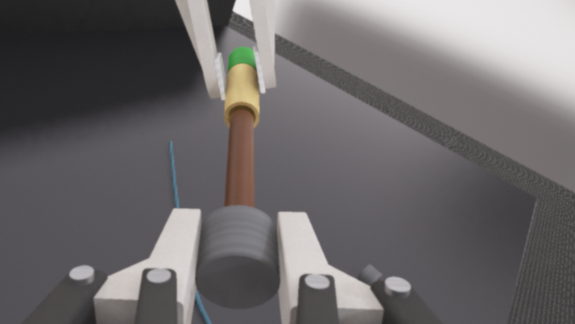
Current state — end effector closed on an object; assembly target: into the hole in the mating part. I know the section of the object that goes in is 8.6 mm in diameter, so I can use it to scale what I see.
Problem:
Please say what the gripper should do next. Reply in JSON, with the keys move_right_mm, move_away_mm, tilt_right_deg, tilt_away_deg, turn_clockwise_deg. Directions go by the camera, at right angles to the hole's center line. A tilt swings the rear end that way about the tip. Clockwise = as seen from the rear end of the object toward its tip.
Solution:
{"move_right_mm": -0.1, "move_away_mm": -0.3, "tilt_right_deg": 0, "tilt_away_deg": 0, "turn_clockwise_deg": 0}
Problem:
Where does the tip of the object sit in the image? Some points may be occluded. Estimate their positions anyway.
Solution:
(241, 119)
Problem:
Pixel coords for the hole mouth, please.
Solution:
(241, 117)
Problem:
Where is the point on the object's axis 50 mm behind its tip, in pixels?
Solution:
(239, 212)
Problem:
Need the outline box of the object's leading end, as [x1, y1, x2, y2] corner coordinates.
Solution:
[231, 110, 252, 128]
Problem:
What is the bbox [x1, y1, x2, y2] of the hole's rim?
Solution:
[227, 105, 255, 129]
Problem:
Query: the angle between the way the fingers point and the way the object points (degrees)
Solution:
14°
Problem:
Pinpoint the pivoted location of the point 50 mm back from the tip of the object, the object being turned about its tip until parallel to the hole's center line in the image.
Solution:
(239, 212)
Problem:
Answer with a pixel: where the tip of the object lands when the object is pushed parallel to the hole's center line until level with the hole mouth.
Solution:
(241, 118)
